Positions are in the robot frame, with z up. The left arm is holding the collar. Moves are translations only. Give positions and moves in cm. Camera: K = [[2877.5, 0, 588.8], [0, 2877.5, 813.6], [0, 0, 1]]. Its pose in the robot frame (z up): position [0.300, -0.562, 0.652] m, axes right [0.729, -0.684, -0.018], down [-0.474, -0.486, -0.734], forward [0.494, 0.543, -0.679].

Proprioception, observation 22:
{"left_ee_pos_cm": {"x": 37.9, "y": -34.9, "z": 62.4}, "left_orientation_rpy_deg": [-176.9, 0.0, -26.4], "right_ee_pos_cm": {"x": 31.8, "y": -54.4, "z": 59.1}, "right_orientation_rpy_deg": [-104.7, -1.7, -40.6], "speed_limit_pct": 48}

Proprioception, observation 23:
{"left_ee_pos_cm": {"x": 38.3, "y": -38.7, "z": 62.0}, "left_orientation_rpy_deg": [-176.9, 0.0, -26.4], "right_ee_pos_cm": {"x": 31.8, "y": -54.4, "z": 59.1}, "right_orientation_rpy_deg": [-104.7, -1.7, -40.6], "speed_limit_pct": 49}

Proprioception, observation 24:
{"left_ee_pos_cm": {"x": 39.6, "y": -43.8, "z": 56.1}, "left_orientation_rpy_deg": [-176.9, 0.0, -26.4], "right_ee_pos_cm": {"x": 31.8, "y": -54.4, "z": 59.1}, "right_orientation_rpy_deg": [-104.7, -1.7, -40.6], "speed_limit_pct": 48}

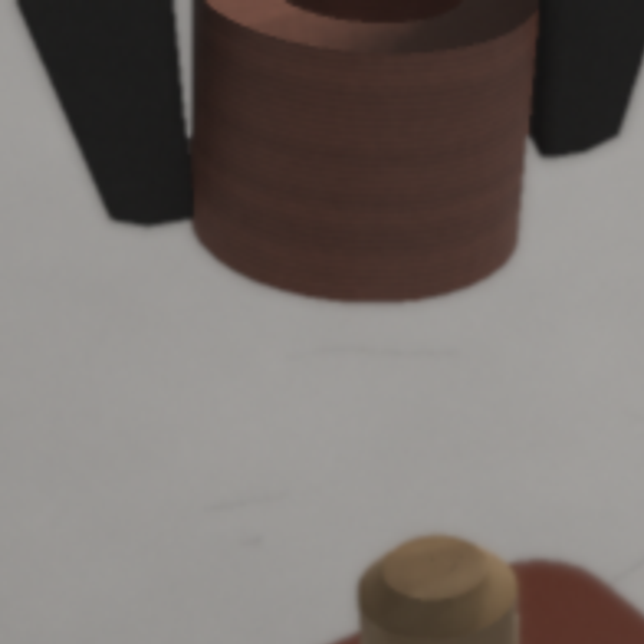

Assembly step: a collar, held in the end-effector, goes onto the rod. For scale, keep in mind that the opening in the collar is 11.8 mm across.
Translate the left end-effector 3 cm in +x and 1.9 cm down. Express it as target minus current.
{"x": 3.0, "y": 0.0, "z": -1.9}

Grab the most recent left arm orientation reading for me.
[-176.9, 0.0, -26.4]

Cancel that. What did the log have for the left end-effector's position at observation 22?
{"x": 37.9, "y": -34.9, "z": 62.4}

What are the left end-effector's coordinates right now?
{"x": 39.6, "y": -43.8, "z": 56.1}

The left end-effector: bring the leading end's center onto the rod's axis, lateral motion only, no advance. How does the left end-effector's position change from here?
{"x": -0.2, "y": -0.8, "z": 0.0}
